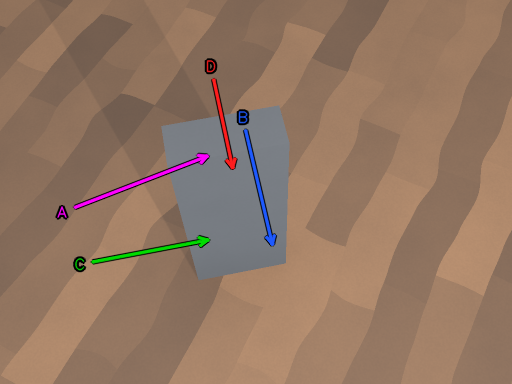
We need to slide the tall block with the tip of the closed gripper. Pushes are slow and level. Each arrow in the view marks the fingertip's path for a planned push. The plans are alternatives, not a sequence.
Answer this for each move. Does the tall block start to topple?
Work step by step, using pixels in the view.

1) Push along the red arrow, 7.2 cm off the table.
Center of mass: [233, 205]
Path: [213, 79] to [232, 167]
The push is 7.2 cm up, and the edge of the base is 0.7 cm past the center of mass.
Tipping takes table friction over about 0.1, and most tables have more.
Answer: Yes

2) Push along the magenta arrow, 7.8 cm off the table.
Center of mass: [233, 205]
Path: [75, 207] to [207, 156]
The push is 7.8 cm up, and the edge of the base is 1.8 cm past the center of mass.
Tipping takes table friction over about 0.2, and most tables have more.
Answer: Yes
